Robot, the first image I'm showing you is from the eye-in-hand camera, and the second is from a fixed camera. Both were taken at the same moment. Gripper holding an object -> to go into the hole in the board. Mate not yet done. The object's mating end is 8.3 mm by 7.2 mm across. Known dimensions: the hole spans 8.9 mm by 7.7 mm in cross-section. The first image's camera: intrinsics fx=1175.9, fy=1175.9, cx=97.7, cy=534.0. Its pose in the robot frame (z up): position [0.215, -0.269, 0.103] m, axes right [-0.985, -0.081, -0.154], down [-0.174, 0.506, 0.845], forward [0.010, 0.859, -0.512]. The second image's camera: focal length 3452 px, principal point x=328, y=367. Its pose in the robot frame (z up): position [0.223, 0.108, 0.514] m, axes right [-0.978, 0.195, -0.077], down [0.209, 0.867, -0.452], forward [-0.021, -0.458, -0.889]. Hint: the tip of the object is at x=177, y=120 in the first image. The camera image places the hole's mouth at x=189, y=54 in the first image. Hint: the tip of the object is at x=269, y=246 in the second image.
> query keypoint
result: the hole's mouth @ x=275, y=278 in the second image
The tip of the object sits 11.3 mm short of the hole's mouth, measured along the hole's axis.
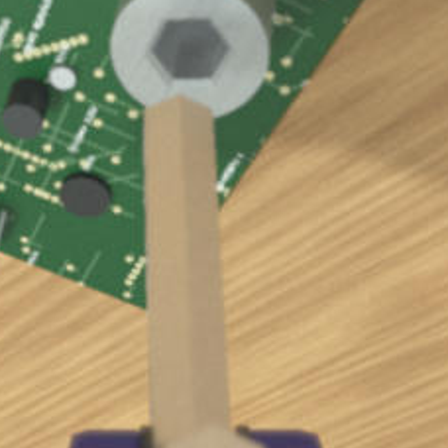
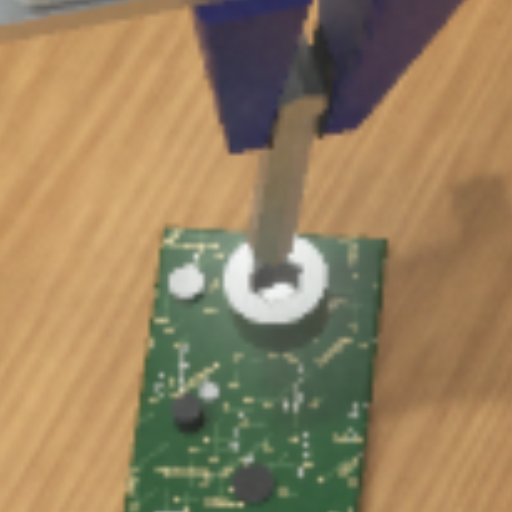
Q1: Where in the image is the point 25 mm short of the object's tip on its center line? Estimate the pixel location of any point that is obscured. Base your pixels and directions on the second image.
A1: x=280, y=177

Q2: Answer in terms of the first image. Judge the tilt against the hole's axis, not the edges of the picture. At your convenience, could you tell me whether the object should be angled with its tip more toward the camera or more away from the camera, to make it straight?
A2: Away

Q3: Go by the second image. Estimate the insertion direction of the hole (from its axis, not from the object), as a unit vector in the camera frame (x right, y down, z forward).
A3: [0.08, 0.45, 0.89]

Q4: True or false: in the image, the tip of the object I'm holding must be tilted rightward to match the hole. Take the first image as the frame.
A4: True

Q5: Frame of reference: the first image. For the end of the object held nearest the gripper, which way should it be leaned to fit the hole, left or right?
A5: left

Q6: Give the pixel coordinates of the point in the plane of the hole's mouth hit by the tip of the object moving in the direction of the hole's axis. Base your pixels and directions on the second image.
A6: x=275, y=278

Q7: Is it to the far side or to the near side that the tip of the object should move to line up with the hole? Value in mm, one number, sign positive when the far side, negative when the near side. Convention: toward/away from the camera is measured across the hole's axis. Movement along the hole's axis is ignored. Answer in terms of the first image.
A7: 0.0

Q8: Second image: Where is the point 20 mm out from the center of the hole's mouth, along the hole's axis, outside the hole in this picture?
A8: x=264, y=222

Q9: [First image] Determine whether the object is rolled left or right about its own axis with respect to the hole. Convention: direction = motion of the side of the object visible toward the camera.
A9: left

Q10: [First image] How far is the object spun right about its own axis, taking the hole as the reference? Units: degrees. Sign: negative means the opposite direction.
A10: -22

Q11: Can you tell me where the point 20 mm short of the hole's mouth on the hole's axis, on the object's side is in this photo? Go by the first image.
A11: x=167, y=176

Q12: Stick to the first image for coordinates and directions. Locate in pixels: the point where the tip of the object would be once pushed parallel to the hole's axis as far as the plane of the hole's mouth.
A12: x=189, y=54

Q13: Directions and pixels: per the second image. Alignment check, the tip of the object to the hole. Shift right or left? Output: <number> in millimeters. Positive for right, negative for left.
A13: 0.0
